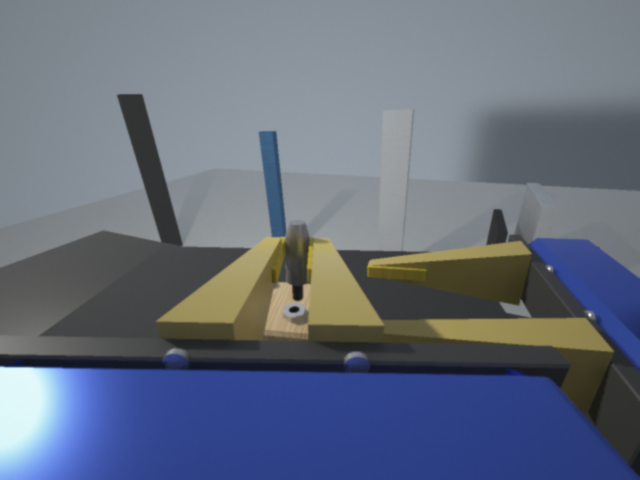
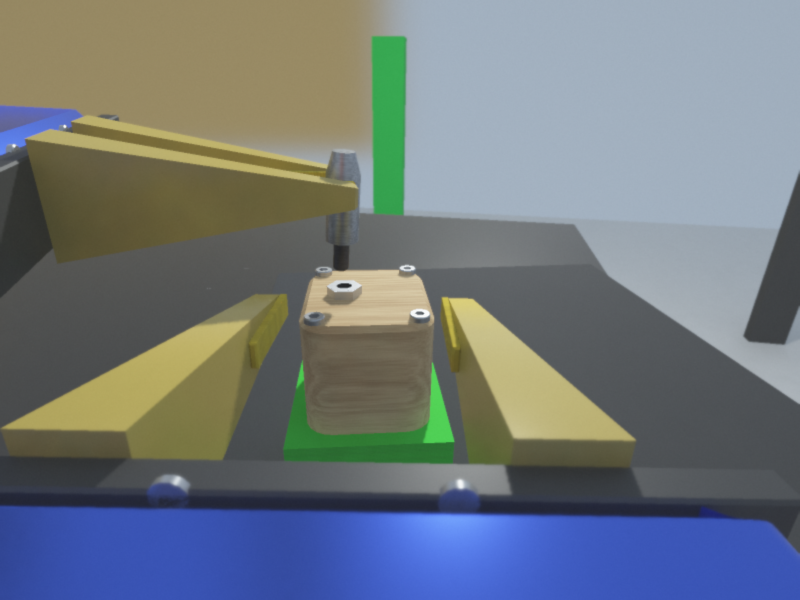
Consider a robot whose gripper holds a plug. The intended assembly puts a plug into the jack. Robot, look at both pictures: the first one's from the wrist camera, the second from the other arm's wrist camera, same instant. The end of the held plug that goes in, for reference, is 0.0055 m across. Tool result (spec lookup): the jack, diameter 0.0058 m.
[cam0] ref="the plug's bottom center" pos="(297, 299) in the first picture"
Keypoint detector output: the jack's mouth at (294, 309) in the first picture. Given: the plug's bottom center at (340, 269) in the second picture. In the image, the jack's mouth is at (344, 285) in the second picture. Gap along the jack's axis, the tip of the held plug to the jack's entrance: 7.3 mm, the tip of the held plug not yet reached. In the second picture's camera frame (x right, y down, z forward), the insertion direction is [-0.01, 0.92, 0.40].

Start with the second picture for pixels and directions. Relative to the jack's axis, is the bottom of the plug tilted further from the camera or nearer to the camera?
further

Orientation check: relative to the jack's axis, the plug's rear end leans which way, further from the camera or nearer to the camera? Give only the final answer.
nearer

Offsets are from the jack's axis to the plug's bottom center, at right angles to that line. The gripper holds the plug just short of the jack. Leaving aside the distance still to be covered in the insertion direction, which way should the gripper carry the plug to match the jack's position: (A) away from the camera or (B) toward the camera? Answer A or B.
A

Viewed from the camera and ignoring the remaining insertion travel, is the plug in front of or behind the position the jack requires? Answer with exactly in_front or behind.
in_front

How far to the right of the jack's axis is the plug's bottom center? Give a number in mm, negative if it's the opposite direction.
-1.0

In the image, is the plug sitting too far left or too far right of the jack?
Left

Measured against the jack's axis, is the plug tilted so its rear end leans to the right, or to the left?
right

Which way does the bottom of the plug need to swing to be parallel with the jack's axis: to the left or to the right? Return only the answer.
right
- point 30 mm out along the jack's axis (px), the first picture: (288, 258)
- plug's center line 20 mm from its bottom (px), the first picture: (297, 263)
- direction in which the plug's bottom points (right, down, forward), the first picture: [-0.02, 0.93, 0.37]
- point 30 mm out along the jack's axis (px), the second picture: (341, 203)
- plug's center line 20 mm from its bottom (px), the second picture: (342, 214)
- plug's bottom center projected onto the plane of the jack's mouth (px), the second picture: (341, 288)
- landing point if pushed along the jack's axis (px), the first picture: (298, 311)

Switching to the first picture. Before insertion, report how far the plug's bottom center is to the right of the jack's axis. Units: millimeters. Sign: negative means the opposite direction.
2.3

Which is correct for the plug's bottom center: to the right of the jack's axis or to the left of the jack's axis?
right
